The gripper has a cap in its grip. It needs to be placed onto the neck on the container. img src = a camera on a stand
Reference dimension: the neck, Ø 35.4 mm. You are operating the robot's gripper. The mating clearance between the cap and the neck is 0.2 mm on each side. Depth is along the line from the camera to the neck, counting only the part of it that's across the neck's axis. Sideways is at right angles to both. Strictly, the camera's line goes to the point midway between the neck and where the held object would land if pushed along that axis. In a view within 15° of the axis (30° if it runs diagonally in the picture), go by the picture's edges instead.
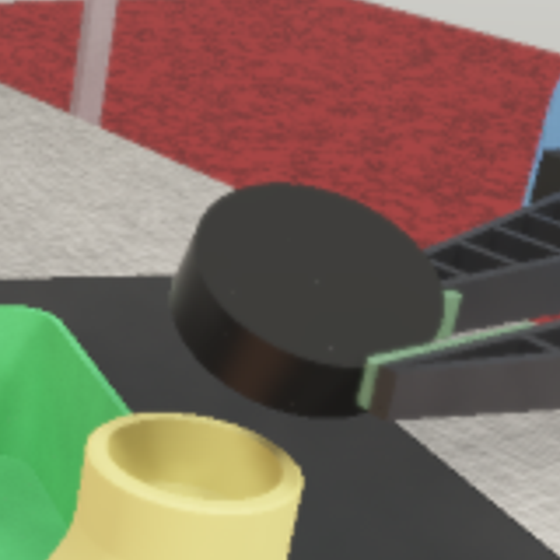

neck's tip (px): [193, 457]
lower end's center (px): [289, 323]
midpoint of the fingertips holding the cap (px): [328, 365]
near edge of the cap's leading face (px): [263, 406]
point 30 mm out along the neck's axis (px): [224, 291]
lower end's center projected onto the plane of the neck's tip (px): [261, 456]
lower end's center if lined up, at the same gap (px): [218, 323]
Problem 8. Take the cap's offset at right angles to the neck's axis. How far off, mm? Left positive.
-11 mm
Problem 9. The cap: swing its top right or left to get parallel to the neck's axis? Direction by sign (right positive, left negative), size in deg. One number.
-12
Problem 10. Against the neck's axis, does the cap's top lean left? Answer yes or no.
no
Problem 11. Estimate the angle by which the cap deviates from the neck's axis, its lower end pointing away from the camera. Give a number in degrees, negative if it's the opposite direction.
23
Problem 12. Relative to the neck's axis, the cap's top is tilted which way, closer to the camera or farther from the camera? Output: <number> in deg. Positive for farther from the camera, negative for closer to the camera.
-23
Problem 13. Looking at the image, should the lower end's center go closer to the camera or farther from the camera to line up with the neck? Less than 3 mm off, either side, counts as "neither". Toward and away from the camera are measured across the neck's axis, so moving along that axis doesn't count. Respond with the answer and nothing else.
closer
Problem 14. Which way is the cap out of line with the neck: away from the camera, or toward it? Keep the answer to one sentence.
It is out of line away from the camera.
